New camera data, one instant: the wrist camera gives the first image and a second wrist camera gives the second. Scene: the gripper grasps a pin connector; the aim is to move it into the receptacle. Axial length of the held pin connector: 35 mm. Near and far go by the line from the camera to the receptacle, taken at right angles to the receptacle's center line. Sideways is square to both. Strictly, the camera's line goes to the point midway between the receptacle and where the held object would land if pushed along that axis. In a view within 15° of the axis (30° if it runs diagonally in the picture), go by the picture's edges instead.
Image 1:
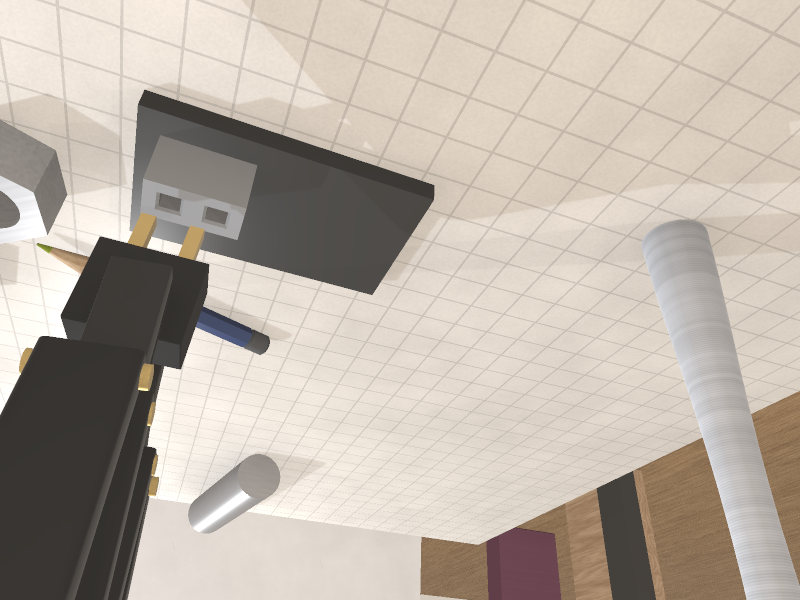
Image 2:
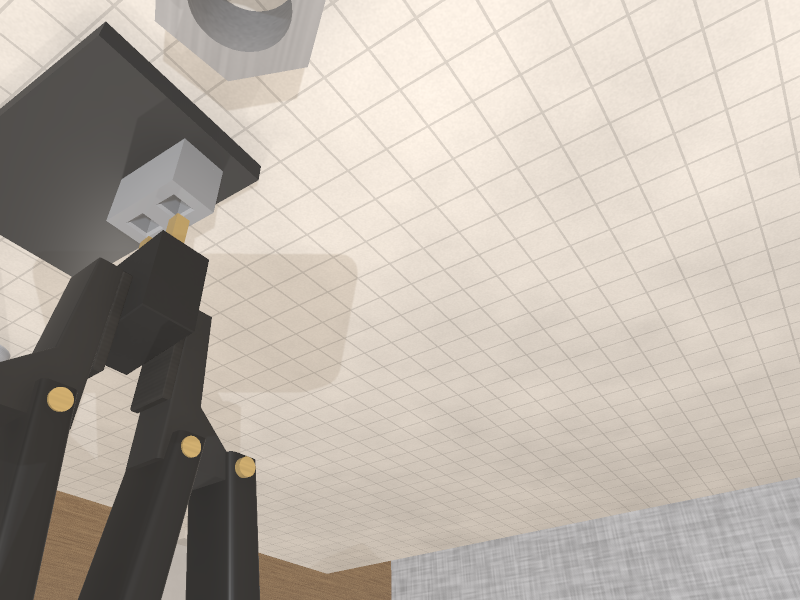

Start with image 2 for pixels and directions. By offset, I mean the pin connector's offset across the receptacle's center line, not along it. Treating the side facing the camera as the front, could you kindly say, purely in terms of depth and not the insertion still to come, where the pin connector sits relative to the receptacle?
In front of it

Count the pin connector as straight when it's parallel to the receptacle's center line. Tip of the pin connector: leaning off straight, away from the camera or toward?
Away

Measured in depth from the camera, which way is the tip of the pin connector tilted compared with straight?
Away from the camera

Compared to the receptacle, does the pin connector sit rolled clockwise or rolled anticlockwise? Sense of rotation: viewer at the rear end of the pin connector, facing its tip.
Anticlockwise

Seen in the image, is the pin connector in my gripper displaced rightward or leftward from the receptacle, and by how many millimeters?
Rightward, 2.2 mm

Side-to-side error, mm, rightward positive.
2.2 mm
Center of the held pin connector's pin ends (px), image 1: (173, 225)
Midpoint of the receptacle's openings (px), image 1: (192, 211)
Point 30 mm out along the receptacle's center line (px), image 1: (163, 305)
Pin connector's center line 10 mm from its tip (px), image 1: (160, 255)
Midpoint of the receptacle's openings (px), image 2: (159, 216)
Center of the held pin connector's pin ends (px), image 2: (164, 231)
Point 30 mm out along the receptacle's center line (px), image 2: (132, 307)
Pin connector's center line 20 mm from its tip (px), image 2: (148, 290)
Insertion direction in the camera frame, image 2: [-0.02, -0.80, 0.60]
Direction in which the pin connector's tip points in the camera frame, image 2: [-0.05, -0.76, 0.65]
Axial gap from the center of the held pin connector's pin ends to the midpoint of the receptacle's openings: 6.8 mm
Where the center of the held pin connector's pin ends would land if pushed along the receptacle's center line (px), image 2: (170, 213)
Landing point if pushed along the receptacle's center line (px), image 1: (179, 205)

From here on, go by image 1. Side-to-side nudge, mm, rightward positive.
3.4 mm
